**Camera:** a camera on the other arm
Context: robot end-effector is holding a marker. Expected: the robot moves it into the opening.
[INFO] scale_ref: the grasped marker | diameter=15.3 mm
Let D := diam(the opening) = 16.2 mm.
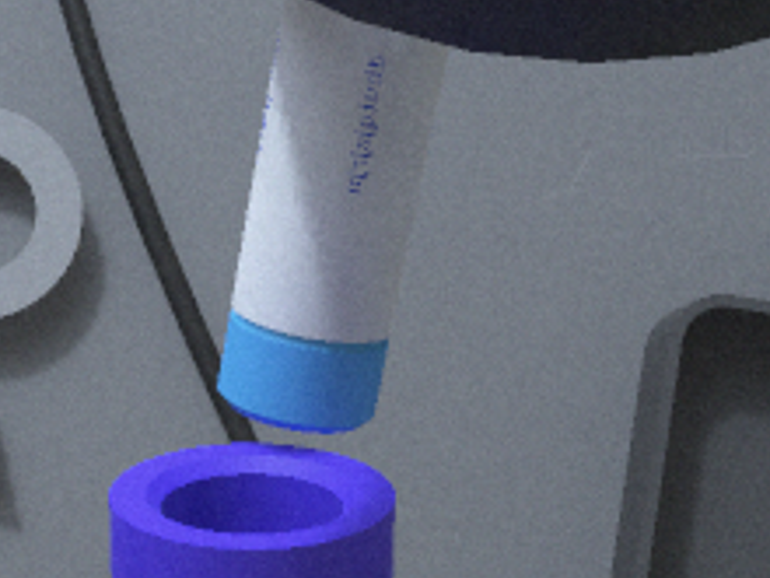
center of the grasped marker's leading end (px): (294, 408)
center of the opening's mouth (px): (251, 492)
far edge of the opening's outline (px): (253, 459)
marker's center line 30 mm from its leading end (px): (352, 97)
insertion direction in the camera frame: [0.01, 0.94, 0.35]
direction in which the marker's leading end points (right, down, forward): [-0.16, 0.93, 0.33]
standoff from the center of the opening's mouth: 0.0020 m
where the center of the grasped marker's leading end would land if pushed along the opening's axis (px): (293, 428)
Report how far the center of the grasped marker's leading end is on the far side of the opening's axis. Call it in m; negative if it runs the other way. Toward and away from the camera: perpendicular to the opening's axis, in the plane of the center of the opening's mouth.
0.0167
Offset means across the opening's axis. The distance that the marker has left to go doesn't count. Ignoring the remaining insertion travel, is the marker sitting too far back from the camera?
Yes.
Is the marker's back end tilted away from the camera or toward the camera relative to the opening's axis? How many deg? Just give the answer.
away, 1°
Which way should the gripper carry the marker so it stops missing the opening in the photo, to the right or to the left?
It should carry it to the left.
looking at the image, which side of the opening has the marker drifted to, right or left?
right
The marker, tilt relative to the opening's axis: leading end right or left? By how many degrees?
left, 10°
